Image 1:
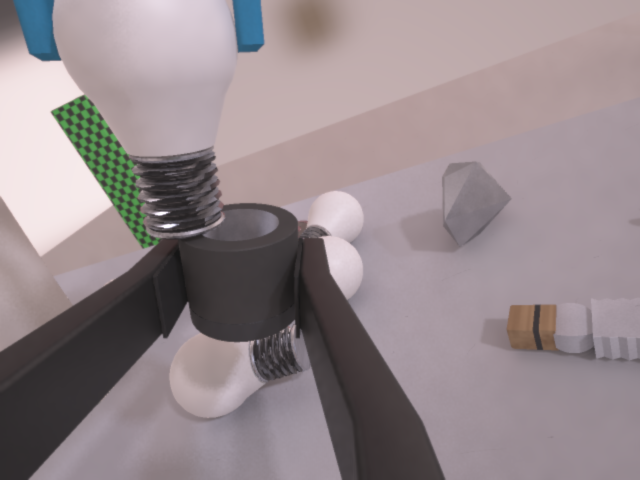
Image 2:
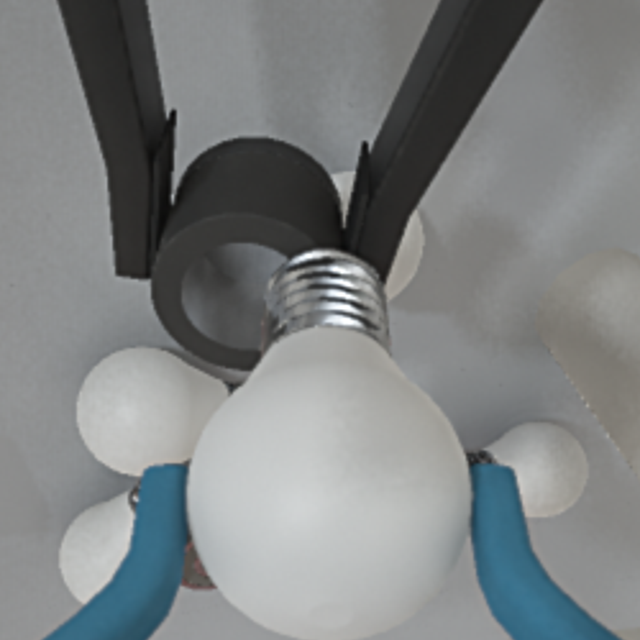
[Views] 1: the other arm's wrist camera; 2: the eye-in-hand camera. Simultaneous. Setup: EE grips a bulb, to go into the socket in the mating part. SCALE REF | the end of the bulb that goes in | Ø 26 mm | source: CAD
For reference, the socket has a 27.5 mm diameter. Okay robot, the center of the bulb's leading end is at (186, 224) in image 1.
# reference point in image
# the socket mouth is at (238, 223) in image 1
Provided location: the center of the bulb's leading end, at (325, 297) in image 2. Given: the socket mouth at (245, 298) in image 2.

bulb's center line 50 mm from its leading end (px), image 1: (156, 62)
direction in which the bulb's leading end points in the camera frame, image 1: [0.04, 0.91, 0.41]
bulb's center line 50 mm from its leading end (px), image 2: (328, 473)
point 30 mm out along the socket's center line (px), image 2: (231, 390)
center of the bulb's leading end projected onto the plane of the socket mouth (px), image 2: (325, 294)
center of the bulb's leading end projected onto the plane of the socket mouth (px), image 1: (187, 228)

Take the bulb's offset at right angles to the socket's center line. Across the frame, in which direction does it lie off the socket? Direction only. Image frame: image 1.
left

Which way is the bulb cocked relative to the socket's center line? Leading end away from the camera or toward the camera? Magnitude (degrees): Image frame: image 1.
toward, 2°

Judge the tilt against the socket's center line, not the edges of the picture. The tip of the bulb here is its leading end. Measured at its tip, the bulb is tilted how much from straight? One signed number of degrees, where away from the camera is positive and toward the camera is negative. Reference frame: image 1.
-2°
